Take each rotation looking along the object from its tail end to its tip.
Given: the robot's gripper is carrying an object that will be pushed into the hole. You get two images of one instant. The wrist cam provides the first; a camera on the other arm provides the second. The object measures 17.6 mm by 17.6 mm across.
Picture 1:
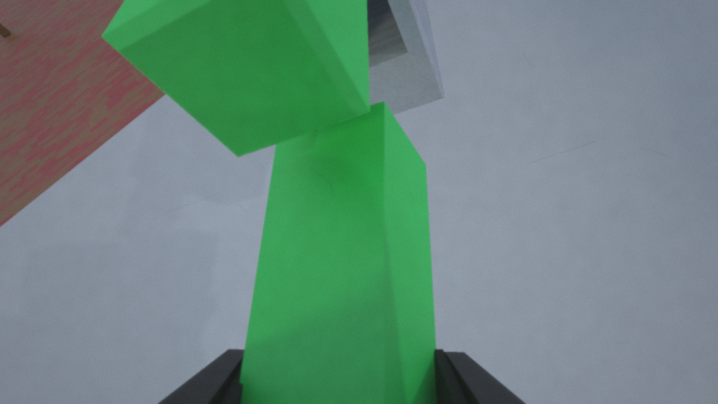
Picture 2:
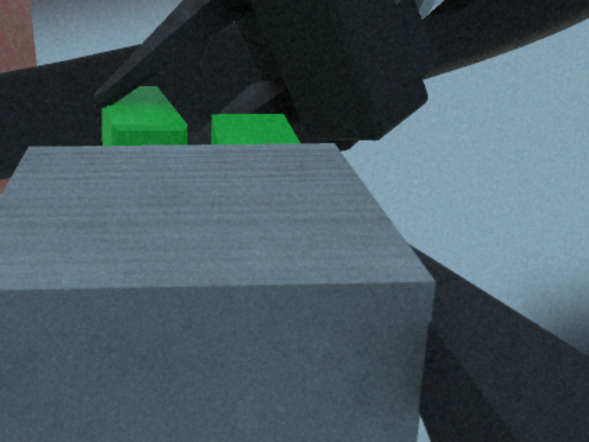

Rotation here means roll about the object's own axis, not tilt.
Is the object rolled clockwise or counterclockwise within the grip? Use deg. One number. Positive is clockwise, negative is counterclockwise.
-29
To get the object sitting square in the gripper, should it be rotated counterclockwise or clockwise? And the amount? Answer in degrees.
29 degrees clockwise
